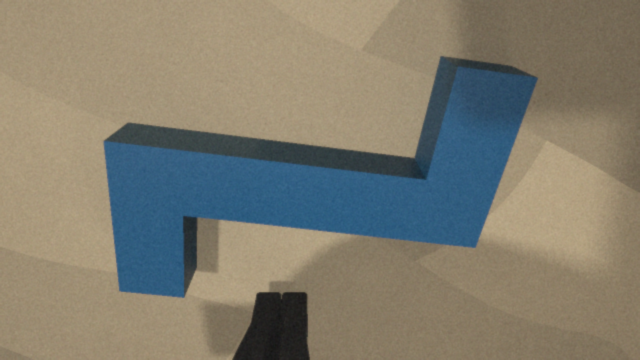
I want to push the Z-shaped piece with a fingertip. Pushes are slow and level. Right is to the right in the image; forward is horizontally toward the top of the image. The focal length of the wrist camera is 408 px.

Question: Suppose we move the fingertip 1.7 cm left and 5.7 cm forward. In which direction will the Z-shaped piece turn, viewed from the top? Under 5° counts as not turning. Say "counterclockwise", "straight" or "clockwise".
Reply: clockwise

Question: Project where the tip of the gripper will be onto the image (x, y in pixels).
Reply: [193, 116]

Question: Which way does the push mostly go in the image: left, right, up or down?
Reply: up

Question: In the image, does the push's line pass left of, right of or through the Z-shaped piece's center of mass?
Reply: Left of it

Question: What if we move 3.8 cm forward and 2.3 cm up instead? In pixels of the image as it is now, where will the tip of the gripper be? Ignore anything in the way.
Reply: [265, 248]

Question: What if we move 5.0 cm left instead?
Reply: [105, 311]
